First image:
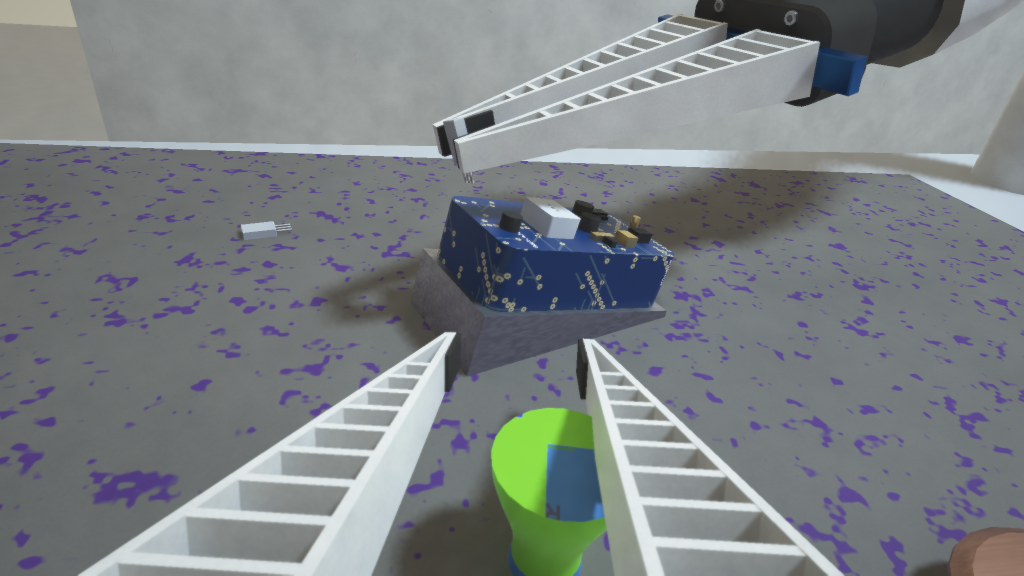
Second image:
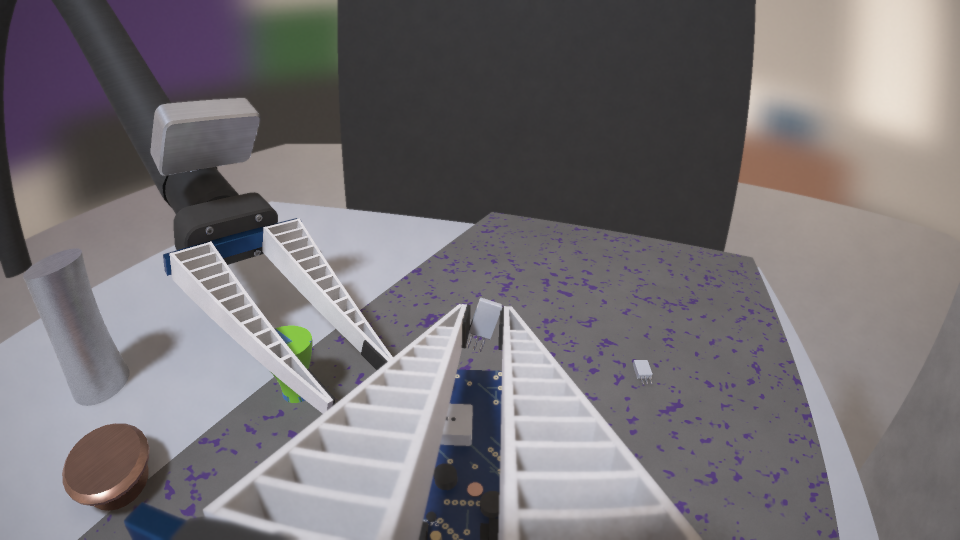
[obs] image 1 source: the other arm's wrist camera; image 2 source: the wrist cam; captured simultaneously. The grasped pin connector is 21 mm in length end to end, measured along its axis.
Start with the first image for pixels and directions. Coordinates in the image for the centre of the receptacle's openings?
(552, 207)
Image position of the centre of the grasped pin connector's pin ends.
(469, 182)
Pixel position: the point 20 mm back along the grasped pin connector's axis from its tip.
(453, 121)
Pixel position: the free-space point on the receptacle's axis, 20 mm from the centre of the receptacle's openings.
(571, 152)
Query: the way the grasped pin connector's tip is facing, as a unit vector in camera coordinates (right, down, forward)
[0.23, 0.91, 0.35]
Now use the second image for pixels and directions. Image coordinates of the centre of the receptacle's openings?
(446, 418)
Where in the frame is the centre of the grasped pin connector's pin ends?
(473, 349)
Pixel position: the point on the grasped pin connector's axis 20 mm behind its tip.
(490, 303)
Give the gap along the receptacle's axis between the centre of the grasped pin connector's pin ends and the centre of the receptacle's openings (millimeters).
2.7 mm
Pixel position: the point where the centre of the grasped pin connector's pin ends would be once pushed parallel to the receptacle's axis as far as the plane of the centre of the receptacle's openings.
(473, 354)
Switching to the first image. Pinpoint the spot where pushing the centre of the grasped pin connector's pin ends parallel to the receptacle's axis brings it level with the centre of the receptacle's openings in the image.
(467, 190)
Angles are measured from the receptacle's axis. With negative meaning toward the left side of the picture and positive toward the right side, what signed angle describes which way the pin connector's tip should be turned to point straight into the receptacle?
-30°
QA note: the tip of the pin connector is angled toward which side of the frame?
Right
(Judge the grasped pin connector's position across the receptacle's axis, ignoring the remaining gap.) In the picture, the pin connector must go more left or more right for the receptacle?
More right
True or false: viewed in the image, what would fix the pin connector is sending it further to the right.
True
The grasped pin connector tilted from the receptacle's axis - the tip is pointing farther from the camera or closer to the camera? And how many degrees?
Closer, 1°
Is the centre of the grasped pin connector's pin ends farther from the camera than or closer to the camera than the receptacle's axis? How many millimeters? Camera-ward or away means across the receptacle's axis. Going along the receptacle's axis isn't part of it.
Closer, 11.1 mm
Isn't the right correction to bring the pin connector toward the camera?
No
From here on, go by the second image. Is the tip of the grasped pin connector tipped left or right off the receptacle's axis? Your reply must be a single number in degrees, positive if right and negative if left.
-20
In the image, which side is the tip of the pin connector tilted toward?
Left
